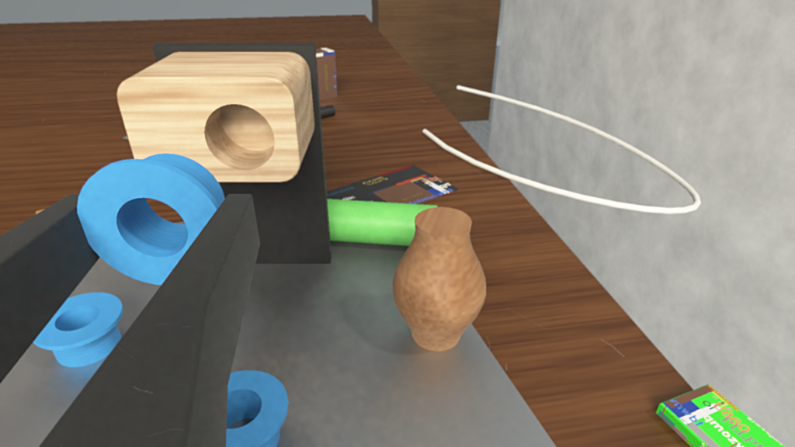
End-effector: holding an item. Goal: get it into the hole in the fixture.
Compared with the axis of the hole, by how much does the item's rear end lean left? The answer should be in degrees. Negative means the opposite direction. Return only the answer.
-0.1
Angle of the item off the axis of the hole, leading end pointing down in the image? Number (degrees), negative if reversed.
-0.1
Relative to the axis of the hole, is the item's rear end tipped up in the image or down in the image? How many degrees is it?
Down, 0.1 degrees
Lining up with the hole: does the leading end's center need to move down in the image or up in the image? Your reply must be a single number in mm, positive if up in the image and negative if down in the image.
-6.6
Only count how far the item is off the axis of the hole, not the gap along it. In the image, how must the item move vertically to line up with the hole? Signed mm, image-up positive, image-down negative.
-6.6 mm
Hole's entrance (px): [239, 138]
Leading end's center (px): [177, 197]
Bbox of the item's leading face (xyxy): [128, 153, 225, 237]
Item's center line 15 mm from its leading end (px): [155, 225]
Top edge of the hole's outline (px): [234, 103]
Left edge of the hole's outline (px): [205, 138]
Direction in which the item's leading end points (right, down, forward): [0.00, -0.52, 0.86]
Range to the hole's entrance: 20.7 cm
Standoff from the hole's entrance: 63.6 mm
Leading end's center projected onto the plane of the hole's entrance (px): [237, 122]
